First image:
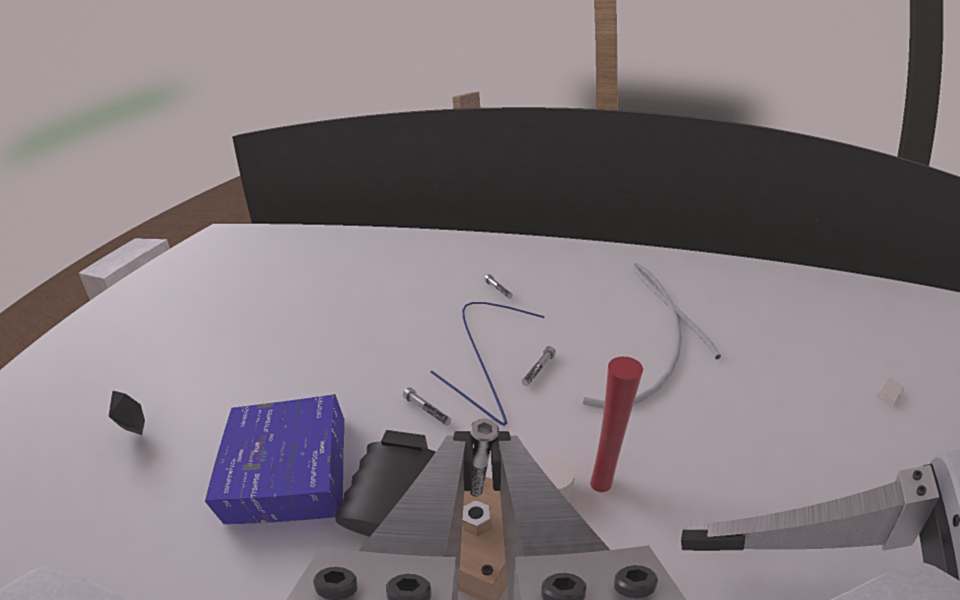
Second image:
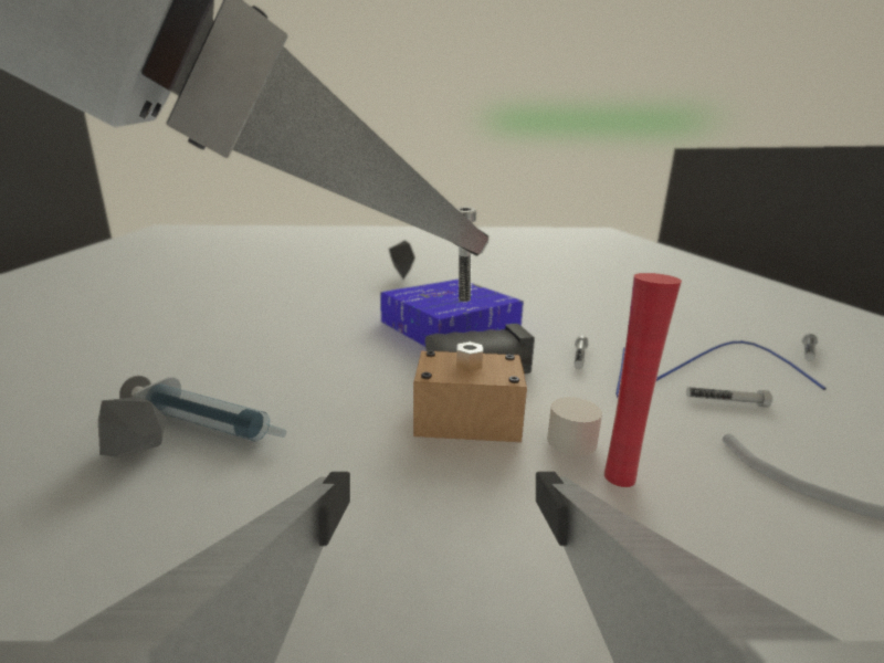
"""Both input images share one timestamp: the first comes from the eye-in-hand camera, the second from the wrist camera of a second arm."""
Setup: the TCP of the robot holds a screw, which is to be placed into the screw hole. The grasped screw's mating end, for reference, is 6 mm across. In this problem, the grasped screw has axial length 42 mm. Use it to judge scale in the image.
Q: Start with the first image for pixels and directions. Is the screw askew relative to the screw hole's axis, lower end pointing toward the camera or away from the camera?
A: away
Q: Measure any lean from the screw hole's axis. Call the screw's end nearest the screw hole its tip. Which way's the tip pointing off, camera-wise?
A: Away from the camera.
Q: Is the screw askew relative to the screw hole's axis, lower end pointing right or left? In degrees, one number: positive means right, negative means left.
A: -7.0
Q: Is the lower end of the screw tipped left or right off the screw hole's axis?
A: left
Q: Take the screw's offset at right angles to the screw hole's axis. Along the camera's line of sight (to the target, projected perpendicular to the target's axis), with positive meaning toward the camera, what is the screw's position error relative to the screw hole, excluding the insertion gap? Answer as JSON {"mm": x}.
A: {"mm": 5}
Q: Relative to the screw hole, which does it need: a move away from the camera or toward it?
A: away
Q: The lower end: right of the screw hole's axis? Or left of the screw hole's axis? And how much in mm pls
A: right, 1 mm
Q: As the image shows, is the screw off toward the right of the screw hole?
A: Yes
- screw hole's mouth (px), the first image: (475, 512)
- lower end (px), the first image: (475, 490)
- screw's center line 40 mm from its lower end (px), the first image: (484, 432)
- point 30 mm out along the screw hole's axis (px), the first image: (470, 473)
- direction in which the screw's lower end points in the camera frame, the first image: [-0.08, 0.80, 0.60]
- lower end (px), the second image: (464, 299)
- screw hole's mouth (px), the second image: (469, 347)
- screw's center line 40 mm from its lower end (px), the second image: (465, 214)
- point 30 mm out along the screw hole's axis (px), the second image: (472, 288)
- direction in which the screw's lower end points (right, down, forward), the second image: [0.02, 0.87, 0.50]
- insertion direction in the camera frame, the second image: [-0.02, 0.94, 0.35]
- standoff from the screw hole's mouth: 25 mm
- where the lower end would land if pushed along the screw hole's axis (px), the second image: (462, 350)
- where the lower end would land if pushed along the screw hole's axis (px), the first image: (479, 522)
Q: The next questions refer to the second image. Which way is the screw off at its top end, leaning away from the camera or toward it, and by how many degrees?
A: Toward the camera, 9.7°
